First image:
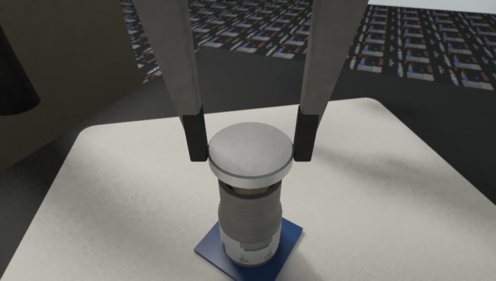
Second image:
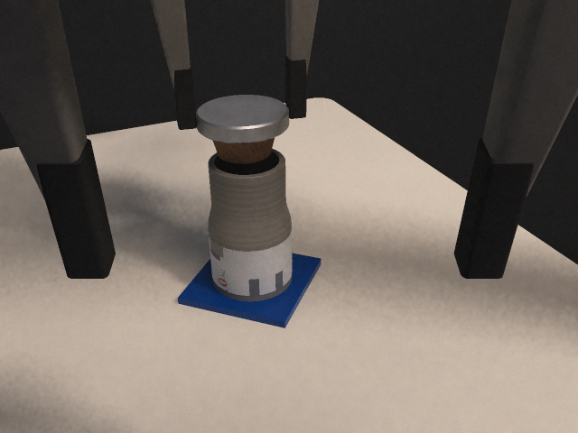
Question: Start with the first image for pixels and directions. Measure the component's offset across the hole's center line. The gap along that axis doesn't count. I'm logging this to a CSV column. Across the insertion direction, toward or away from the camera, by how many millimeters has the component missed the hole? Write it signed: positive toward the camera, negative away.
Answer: 4.3
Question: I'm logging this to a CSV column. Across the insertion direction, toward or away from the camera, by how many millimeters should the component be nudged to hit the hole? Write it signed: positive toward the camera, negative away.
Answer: -4.3
